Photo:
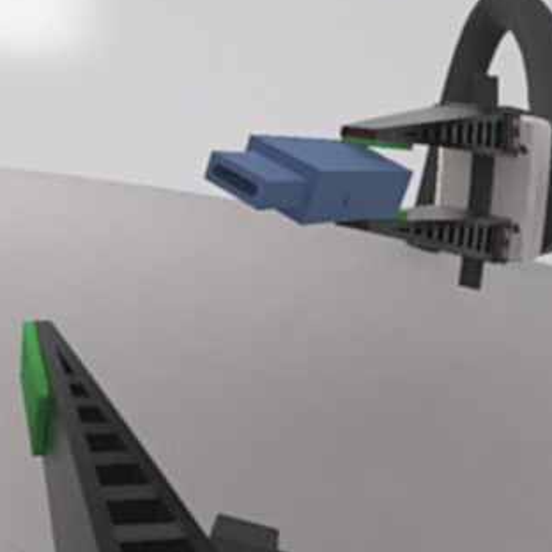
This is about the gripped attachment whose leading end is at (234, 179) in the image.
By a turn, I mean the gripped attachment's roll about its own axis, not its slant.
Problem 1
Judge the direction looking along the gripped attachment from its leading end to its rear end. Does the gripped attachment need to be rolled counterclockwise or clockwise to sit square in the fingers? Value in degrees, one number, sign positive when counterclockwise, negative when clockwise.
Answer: 18
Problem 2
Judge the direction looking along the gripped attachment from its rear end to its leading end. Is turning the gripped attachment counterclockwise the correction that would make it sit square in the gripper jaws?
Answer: No
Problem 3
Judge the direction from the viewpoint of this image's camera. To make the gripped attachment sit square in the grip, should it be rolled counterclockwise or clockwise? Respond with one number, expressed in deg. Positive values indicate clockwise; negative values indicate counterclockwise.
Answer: -18
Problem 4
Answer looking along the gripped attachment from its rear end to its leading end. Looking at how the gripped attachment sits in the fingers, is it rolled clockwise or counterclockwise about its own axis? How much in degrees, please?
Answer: Counterclockwise, 18°
